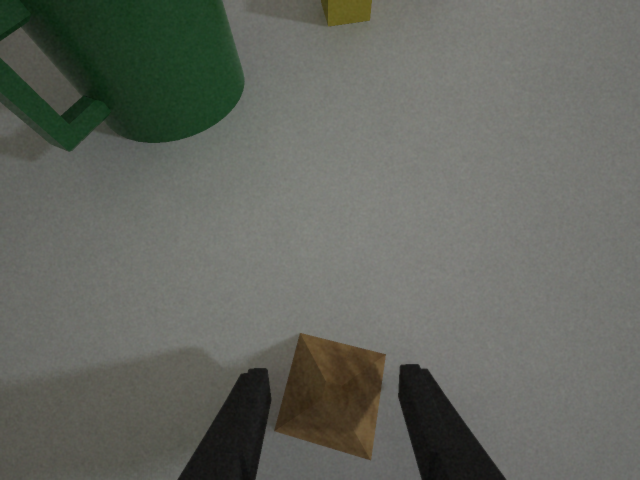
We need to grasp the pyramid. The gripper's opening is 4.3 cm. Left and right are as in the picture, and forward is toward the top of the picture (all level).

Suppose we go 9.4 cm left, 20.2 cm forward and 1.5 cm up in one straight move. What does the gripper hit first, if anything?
The mug
